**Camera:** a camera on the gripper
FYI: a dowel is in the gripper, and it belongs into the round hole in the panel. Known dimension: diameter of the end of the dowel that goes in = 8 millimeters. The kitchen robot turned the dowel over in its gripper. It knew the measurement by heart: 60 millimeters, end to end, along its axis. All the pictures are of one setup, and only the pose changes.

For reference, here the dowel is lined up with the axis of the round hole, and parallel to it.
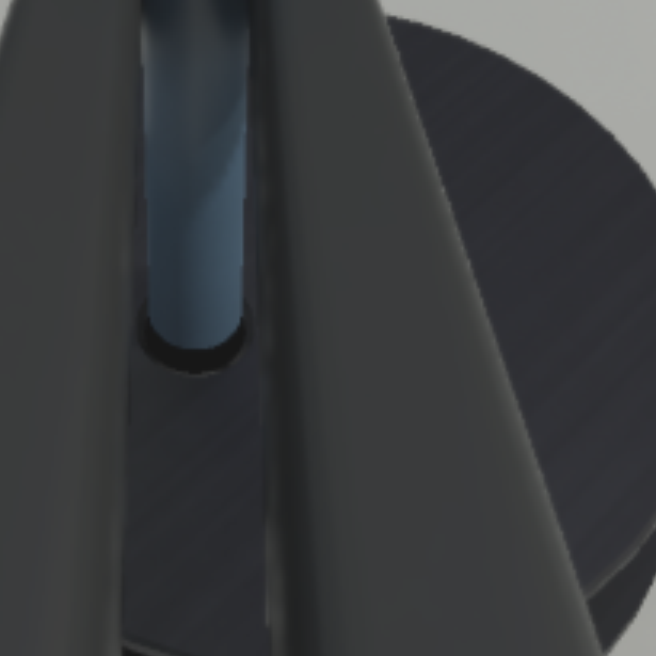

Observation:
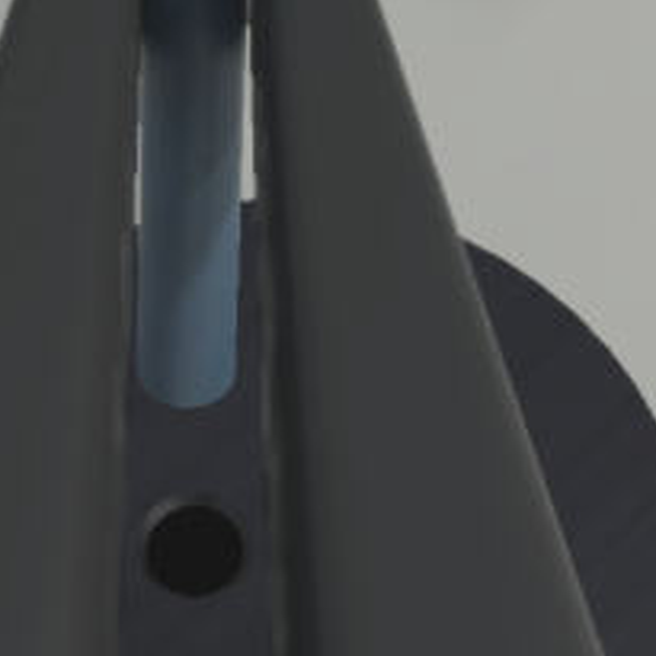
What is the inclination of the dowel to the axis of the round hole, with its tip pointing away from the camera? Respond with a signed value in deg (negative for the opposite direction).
-10

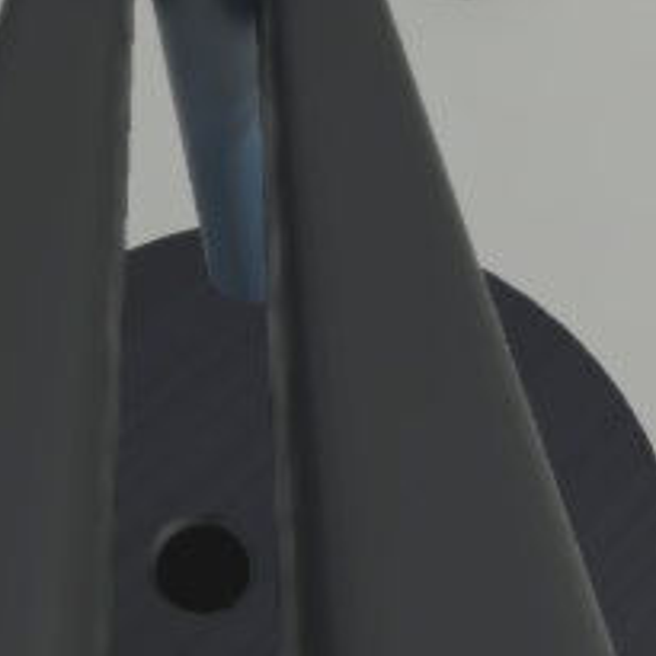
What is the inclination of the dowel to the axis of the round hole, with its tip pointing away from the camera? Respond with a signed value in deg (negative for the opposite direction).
7

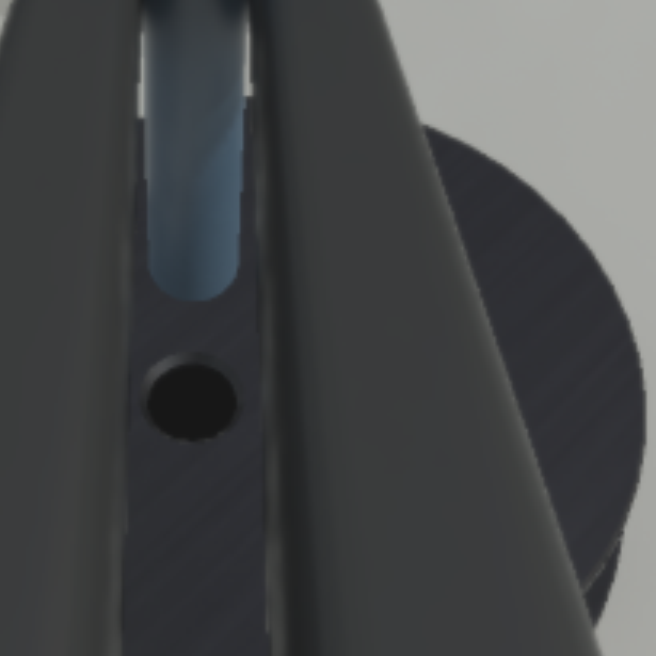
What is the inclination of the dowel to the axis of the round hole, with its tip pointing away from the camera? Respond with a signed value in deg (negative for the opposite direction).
8
